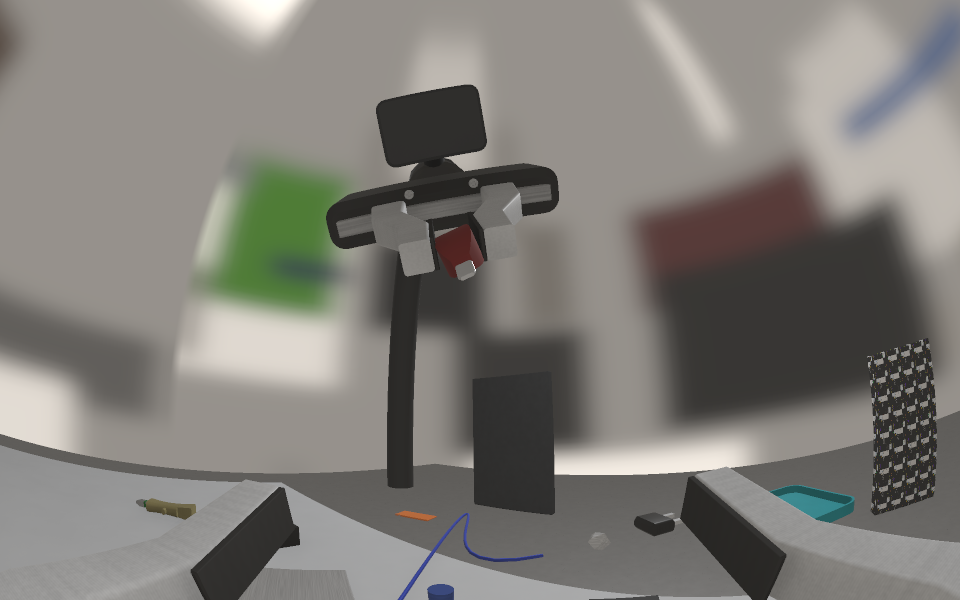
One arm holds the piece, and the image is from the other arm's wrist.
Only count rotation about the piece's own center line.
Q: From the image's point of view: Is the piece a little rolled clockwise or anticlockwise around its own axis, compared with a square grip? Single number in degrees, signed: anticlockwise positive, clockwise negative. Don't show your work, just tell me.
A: 15
